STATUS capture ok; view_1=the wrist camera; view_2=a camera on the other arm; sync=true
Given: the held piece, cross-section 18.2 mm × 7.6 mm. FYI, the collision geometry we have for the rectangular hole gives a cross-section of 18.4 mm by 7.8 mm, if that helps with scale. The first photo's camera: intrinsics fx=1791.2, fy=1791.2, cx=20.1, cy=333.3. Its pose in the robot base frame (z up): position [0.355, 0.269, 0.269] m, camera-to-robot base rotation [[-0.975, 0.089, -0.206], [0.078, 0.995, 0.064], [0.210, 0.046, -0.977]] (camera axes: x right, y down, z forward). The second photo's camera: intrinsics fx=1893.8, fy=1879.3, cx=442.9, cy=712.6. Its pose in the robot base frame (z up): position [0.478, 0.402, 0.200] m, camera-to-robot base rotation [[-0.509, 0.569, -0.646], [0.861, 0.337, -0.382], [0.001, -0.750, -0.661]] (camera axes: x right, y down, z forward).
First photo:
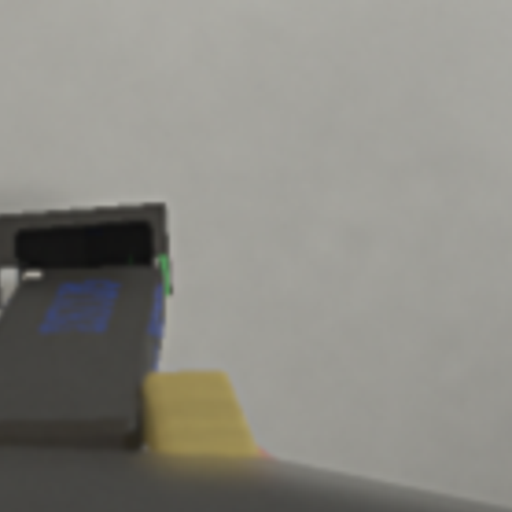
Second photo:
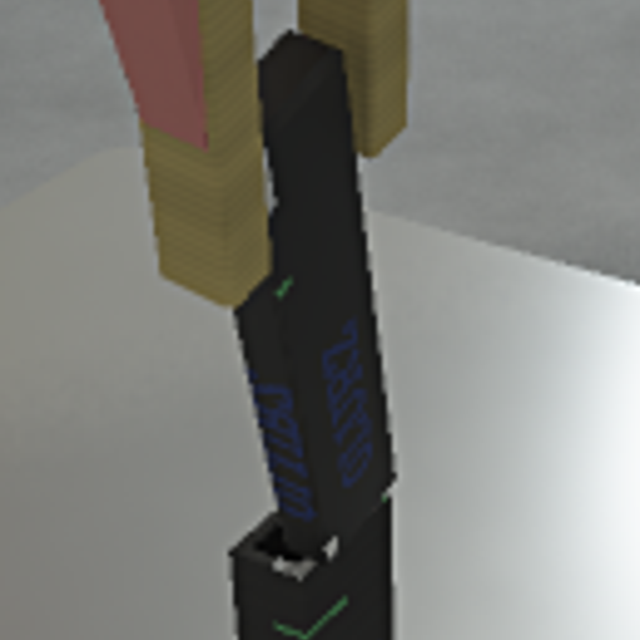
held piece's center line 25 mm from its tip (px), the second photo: (323, 406)
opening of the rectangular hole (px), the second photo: (311, 522)

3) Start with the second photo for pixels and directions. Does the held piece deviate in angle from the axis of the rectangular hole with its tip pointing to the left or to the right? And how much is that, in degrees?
right, 4 deg

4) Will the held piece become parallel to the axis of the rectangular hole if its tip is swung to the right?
no
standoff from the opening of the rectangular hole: 3.1 mm
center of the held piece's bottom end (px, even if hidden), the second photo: (342, 515)
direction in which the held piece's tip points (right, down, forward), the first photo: [0.11, -0.21, 0.97]
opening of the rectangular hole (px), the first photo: (85, 255)
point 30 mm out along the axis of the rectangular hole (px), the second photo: (301, 337)
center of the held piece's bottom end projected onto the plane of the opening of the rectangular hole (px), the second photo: (342, 532)
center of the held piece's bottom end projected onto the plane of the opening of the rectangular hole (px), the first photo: (89, 295)
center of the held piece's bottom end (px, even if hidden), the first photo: (95, 295)

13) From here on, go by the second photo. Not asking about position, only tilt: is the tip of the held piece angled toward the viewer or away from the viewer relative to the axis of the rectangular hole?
away

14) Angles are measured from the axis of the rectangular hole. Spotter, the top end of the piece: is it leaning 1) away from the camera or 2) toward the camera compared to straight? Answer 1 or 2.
2
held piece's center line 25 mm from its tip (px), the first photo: (80, 336)

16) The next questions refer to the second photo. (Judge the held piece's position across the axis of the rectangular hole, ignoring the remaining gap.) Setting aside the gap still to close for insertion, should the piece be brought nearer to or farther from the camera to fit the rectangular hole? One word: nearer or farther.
farther

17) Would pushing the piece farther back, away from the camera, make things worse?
No

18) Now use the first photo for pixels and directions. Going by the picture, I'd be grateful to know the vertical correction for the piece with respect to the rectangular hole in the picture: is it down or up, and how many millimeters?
Up, 5.2 mm

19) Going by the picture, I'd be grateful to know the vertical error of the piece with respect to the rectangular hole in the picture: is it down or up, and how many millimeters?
Down, 5.2 mm
